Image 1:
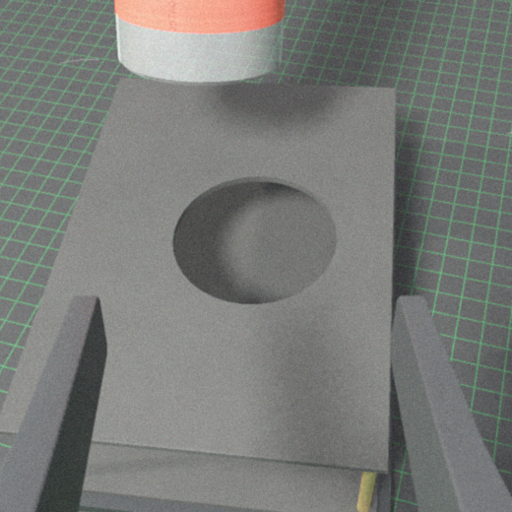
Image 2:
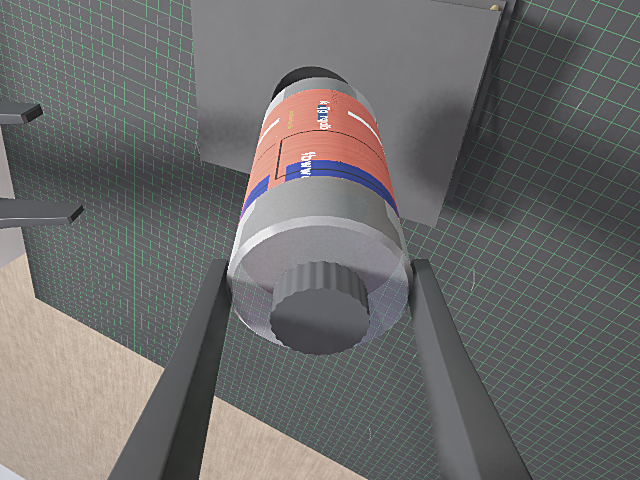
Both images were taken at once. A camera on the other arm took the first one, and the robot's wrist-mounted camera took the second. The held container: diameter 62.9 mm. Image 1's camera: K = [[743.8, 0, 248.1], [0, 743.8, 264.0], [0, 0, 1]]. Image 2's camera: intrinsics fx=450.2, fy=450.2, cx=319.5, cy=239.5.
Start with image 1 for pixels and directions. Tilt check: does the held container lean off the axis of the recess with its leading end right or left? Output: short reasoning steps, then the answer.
Leading end at [200, 61]
10 mm back along its center line: [200, 35]
If it were straight, that would be at [197, 39]
The difference has a component of 3.2 px right
At about 2.64 px/mm, that's 3.2 / 2.64 = 1.2 mm
Its back end leans asin(1.2 / 10) = 7° that way, so its leading end points left
Final answer: Left

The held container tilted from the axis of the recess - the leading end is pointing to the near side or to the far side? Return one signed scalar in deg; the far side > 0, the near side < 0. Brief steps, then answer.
If it were straight, the held container would be seen about 53° from end-on
It's seen about 73° from end-on
Its back end leans 73 - 53 = 20° to the far side, so its leading end points to the near side
Final answer: -20

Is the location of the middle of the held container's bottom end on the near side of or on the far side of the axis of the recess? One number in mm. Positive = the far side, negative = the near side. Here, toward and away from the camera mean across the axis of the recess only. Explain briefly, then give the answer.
Image 1: leading end at [200, 61], recess at [254, 236]
Image 2: leading end at [319, 133], recess at [315, 118]
Let g be the gap along the axis, d the offset away from image 1's camera, and s the offset to the right in image 1
s ≈ -13.8 mm
In image 1 it looks 69.4 mm out along the axis: 0.63 g + 0.77 d + 0.03 s = 69.4
In image 2 it looks 2.8 mm out along the axis: 0.48 g - 0.72 d + 0.5 s = 2.8
Solving: g = 70.1 mm, d = 33.3 mm
Final answer: 33.3
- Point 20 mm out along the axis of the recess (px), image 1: [251, 205]
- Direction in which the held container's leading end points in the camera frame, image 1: [-0.03, 0.85, 0.53]
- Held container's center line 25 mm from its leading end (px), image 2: [319, 154]
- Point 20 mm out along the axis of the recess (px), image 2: [304, 127]
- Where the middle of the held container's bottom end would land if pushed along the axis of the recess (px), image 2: [358, 98]
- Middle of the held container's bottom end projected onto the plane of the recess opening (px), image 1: [217, 184]

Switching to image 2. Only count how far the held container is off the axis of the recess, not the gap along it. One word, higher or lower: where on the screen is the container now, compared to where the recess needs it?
higher

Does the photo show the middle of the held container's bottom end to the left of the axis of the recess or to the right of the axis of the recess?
Right

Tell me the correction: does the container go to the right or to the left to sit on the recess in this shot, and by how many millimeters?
To the left, 31.0 millimeters
